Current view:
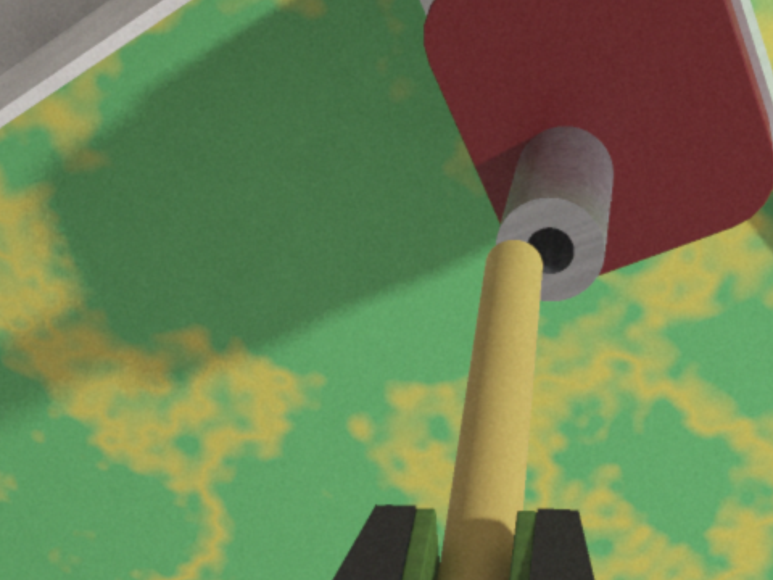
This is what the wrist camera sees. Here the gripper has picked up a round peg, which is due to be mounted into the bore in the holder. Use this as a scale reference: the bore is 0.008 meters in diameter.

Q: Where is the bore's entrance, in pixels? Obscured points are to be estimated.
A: (549, 250)
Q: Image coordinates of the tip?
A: (513, 266)
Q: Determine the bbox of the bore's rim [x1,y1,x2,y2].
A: [525, 227, 574, 273]
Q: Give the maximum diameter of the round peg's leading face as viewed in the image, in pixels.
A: 57 px
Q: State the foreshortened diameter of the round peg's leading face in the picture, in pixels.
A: 52 px
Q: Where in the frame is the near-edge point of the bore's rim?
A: (555, 228)
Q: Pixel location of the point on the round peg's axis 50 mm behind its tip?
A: (487, 490)
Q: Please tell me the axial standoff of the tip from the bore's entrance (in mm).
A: 41.2 mm
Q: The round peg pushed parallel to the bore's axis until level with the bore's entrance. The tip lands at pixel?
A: (540, 159)
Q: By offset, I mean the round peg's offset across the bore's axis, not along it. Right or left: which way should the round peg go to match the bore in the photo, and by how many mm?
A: Right, 4.6 mm
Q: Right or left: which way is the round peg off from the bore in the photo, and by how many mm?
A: Left, 4.6 mm
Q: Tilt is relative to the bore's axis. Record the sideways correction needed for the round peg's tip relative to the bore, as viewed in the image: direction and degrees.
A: Right, 3°
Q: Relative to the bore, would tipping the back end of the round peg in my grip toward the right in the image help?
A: No
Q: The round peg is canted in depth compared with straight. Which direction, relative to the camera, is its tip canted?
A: Toward the camera
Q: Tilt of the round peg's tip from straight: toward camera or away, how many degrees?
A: Toward, 3°
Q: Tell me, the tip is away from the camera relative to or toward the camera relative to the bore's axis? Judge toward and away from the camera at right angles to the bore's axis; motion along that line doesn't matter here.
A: Toward
